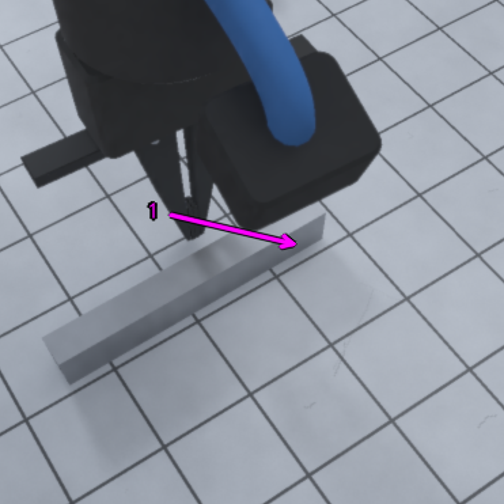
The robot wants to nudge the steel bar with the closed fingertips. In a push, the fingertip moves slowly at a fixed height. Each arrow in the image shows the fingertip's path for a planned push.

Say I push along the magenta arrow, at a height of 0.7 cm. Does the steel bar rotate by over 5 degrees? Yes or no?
Yes

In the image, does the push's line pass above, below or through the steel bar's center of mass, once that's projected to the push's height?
Above it

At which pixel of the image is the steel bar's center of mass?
(191, 284)

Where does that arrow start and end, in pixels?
From (171, 215) to (293, 243)
